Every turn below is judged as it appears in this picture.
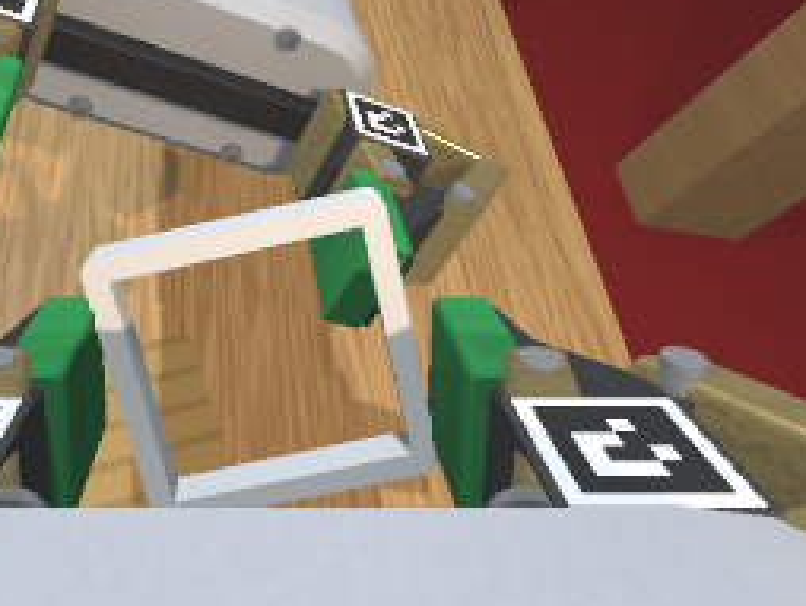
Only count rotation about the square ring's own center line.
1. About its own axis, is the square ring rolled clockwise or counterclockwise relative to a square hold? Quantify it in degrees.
counterclockwise, 13°
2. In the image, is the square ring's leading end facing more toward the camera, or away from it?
away
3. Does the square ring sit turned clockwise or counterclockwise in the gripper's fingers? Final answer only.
counterclockwise
